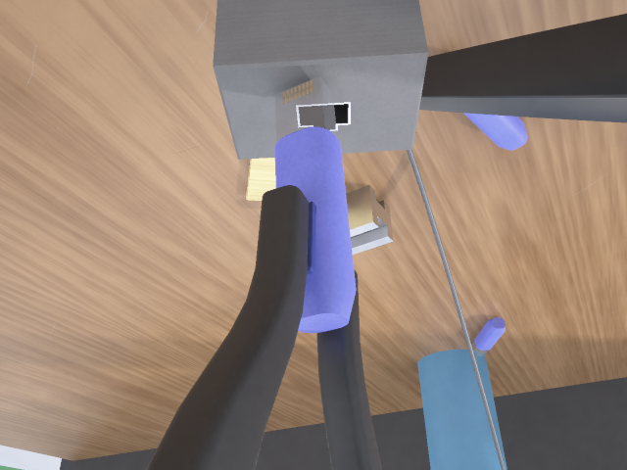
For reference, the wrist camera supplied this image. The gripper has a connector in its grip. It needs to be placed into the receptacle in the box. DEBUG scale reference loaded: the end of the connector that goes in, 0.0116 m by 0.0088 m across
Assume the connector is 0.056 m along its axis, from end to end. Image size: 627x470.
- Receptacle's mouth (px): (323,115)
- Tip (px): (303,93)
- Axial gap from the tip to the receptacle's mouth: 2.9 mm
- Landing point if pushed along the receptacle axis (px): (303,84)
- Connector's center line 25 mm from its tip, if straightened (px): (307,183)
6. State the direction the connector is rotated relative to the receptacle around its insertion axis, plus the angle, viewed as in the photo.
counterclockwise, 24°
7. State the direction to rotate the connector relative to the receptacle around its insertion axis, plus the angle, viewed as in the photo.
clockwise, 24°
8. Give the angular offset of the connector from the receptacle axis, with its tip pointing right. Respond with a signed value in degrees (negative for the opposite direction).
-1
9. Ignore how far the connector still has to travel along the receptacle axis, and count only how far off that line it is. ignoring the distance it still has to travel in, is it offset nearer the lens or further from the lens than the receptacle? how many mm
nearer the lens, 11.1 mm
